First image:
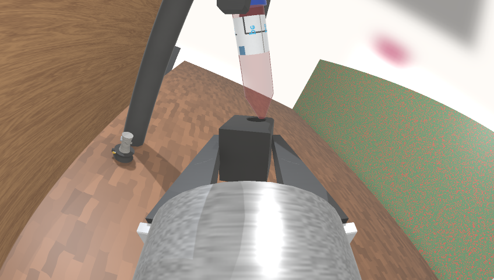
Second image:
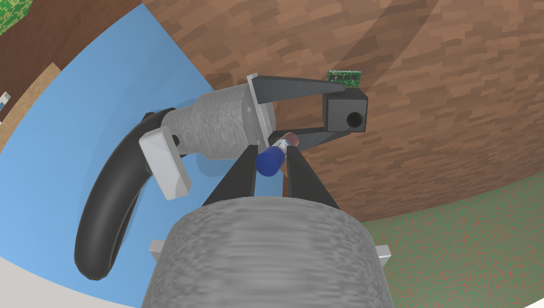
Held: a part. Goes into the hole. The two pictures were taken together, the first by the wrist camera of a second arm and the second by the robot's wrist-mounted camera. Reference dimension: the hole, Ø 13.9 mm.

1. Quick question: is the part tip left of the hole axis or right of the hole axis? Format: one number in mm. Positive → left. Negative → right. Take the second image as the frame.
53

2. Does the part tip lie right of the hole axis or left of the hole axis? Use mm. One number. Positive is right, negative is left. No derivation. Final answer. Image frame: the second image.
-53

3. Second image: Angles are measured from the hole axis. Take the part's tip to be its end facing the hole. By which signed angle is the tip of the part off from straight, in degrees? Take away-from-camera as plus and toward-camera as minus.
+11°

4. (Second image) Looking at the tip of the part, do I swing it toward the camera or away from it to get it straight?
Toward

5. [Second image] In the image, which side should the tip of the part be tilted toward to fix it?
Left

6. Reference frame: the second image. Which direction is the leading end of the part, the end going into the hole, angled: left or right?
right
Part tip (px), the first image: (261, 117)
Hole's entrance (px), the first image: (256, 119)
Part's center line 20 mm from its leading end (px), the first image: (256, 75)
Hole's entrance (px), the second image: (354, 120)
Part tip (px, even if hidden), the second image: (295, 136)
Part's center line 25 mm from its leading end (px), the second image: (285, 145)
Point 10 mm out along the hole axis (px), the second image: (357, 124)
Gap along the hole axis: 13 mm
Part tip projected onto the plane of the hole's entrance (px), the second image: (295, 129)
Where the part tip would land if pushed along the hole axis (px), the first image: (260, 144)

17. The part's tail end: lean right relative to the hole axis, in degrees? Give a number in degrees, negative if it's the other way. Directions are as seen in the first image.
-9
